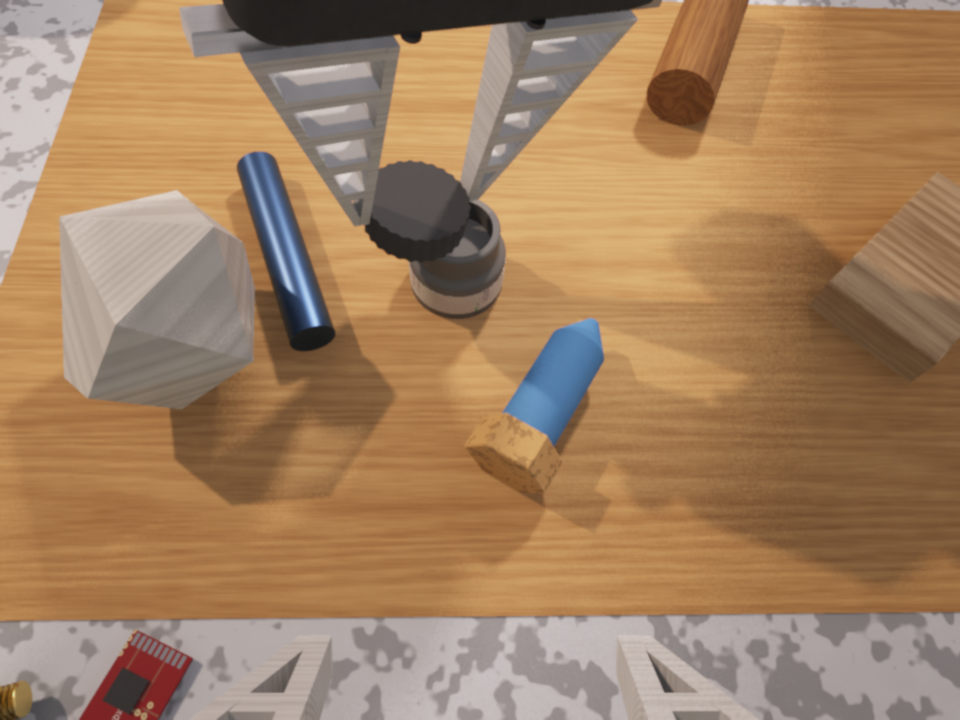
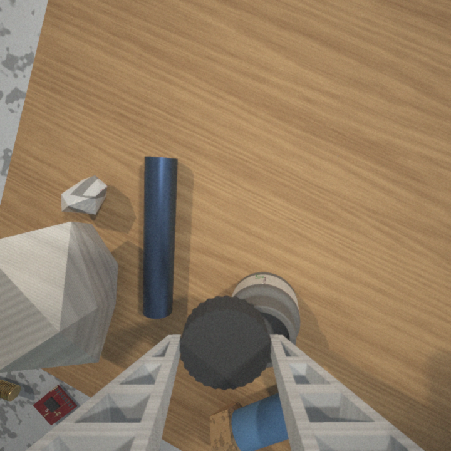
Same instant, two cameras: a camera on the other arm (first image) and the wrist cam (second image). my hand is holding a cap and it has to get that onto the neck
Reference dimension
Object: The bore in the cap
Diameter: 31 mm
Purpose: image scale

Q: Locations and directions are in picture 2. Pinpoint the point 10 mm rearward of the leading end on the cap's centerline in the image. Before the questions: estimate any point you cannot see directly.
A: [225, 349]

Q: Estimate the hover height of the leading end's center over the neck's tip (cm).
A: 0.6 cm

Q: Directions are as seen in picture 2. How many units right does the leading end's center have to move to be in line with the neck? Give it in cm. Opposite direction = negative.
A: 1.5

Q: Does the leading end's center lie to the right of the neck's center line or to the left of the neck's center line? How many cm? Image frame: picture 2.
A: Left, 1.5 cm

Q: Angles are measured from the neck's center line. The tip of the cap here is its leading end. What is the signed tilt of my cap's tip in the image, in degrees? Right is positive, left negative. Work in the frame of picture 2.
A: -10°

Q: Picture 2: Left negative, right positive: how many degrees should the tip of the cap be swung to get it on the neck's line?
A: 10°

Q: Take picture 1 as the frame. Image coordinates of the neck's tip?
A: [457, 227]

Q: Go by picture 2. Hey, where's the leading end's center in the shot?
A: [225, 333]

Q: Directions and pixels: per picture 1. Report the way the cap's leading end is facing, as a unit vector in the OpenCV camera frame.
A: [-0.21, 0.52, 0.83]

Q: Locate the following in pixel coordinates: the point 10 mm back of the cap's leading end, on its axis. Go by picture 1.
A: [417, 201]

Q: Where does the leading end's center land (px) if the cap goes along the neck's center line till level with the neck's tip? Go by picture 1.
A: [414, 232]

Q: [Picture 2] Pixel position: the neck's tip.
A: [260, 338]

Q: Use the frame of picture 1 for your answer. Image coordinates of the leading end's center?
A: [413, 221]

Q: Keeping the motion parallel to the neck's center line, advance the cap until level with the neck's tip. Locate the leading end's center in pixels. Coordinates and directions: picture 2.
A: [227, 325]

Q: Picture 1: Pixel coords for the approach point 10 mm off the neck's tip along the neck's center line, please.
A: [458, 209]

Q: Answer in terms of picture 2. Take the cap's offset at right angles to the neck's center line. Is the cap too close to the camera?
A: Yes.
